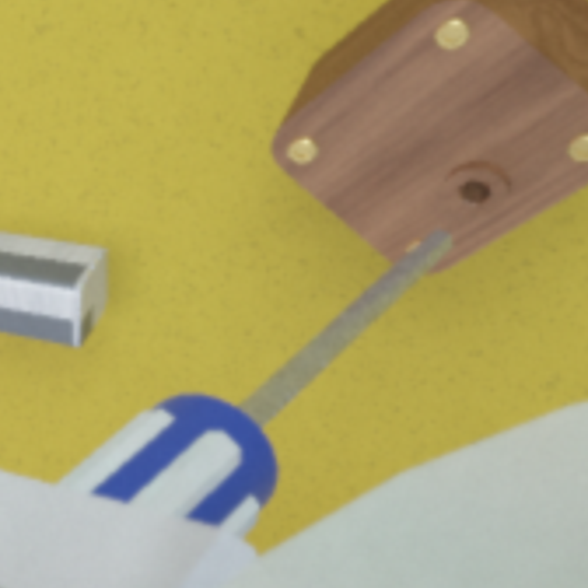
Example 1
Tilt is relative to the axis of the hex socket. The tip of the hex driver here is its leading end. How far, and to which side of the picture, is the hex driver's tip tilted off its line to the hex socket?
11° to the right

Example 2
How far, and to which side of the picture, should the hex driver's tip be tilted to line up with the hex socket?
11° to the left

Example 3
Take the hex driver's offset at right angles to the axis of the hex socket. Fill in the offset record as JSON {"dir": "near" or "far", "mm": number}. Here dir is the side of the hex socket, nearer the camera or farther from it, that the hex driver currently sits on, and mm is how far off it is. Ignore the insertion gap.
{"dir": "far", "mm": 3.3}

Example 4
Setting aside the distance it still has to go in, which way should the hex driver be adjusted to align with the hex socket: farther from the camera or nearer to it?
Nearer

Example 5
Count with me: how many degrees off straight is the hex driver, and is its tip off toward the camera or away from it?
10 degrees, away from the camera.

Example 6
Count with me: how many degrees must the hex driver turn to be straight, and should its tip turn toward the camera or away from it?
10 degrees, toward the camera.

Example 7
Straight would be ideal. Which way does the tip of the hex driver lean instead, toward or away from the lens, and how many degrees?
Away from the lens, 10°

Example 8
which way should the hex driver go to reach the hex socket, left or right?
right

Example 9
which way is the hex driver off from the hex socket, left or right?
left

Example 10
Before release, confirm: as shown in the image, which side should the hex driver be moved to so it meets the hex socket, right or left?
Right
